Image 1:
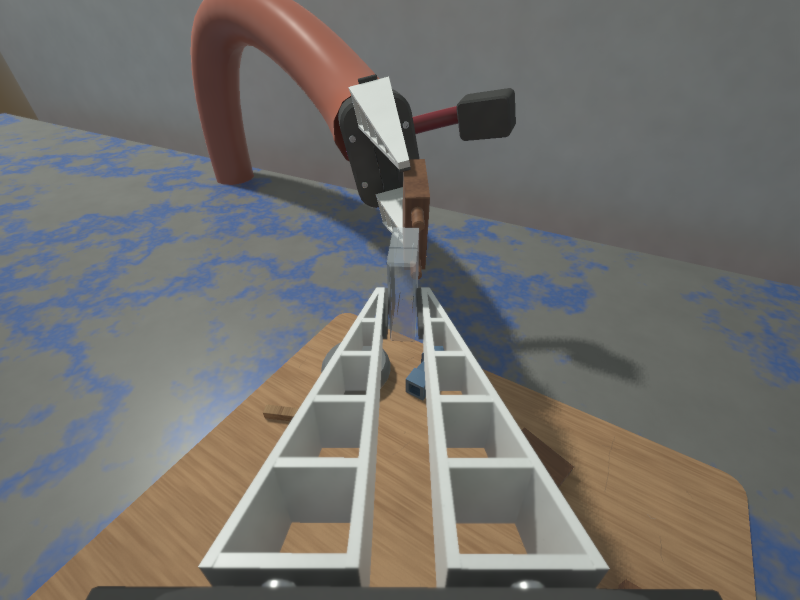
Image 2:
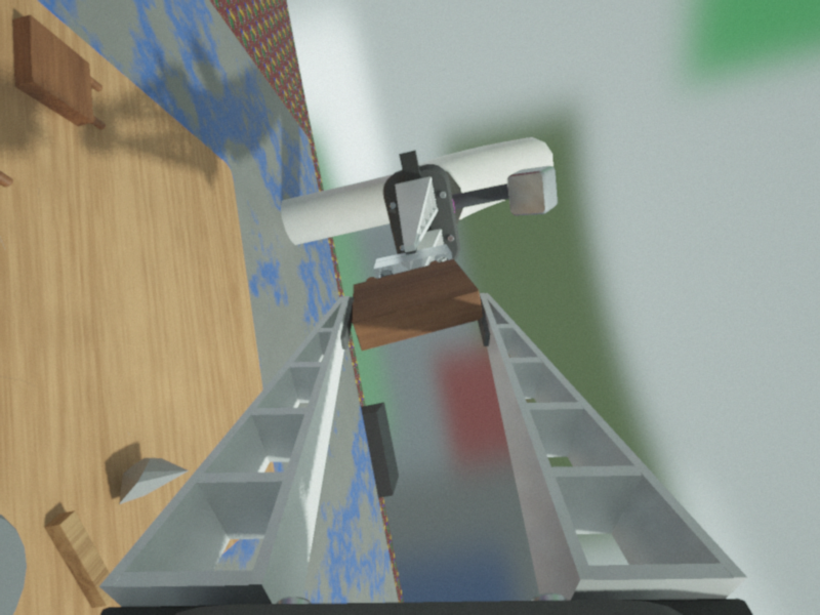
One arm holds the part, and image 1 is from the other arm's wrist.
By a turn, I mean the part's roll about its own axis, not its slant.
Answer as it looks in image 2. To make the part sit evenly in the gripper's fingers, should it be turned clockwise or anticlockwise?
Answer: clockwise
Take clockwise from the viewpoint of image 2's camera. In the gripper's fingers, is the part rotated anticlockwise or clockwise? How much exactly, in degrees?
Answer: anticlockwise, 11 degrees
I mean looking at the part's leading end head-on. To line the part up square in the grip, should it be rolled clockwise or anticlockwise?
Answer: anticlockwise
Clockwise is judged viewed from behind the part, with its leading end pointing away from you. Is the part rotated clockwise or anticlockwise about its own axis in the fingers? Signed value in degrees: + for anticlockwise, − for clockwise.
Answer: 11
